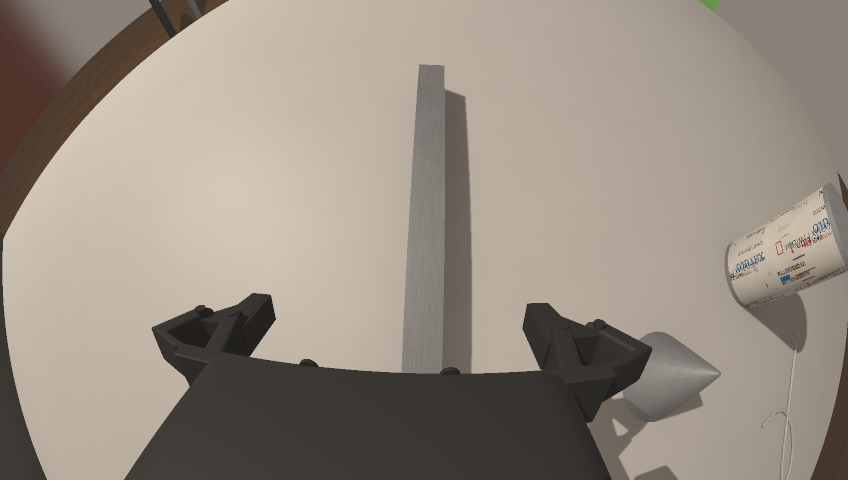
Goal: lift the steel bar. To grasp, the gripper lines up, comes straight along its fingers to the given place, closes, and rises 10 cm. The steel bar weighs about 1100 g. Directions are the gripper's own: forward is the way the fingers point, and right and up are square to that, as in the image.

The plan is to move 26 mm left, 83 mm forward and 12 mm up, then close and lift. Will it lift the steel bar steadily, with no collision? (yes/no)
yes

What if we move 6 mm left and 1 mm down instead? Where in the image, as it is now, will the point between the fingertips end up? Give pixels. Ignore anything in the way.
(379, 317)

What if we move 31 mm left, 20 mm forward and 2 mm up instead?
(331, 284)

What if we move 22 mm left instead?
(339, 312)

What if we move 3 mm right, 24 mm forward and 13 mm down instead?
(406, 312)

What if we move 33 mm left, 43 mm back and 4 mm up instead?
(267, 373)

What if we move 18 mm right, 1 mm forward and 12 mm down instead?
(441, 339)

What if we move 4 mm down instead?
(395, 323)

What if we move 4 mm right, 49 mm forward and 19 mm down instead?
(411, 295)
